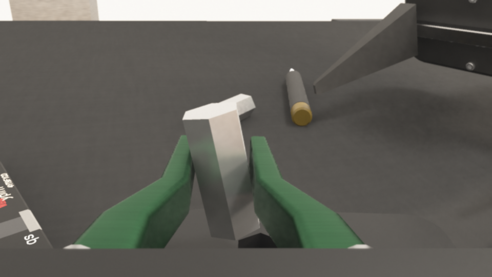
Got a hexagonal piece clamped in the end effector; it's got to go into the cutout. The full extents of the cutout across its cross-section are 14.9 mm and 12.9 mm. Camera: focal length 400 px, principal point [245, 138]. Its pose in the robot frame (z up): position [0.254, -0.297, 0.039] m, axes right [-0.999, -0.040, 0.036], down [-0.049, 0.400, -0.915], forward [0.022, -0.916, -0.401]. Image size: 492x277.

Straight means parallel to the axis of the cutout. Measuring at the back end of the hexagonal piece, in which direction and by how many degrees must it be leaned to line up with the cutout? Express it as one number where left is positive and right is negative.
-13°
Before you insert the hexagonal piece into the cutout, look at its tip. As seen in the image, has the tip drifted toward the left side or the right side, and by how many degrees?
The right side, 13 degrees
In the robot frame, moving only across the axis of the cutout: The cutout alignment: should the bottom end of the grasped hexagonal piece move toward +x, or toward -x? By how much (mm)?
-x, 7.3 mm
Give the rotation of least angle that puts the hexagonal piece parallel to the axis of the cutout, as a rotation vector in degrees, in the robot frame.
[-4, -13, 0]
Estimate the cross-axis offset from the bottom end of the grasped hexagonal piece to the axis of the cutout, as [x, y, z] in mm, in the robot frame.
[-7.3, -2.1, 0.0]
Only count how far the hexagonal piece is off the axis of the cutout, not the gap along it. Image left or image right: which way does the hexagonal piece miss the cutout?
Image left
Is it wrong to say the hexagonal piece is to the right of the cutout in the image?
Yes
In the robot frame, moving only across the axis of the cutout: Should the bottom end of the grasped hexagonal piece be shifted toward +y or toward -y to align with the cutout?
-y
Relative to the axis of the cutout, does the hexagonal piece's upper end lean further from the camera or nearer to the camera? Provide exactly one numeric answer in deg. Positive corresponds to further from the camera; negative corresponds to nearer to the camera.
4
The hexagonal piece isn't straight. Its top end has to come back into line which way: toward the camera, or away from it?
toward
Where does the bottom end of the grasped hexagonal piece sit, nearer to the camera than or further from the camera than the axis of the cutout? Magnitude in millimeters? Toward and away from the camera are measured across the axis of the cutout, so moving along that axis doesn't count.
Nearer, 2.0 mm
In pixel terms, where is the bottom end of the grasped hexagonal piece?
[235, 225]
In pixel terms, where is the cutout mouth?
[261, 249]
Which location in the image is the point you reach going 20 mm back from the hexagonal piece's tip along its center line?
[219, 154]
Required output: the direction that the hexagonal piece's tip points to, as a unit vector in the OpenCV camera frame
[0.18, 0.93, 0.32]
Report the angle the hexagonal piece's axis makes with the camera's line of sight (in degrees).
60°
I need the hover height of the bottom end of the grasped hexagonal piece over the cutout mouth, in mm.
9.1 mm
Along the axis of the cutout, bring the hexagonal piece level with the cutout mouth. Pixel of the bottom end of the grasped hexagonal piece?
[234, 252]
